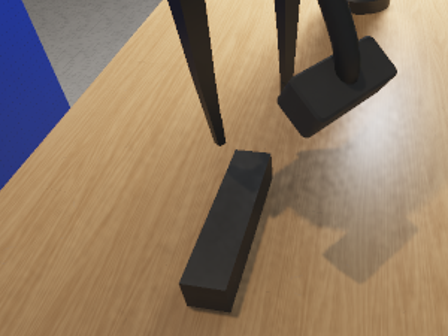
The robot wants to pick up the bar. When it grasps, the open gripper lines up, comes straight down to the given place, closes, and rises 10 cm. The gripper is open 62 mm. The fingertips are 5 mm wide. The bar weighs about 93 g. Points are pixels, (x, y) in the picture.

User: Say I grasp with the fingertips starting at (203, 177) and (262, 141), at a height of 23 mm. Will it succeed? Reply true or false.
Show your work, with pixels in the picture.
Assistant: Way in: clear.
The fingers overlap it by 4 mm from their tips.
They meet a corner or a slope.
That's too steep for friction to hold.
Answer: false
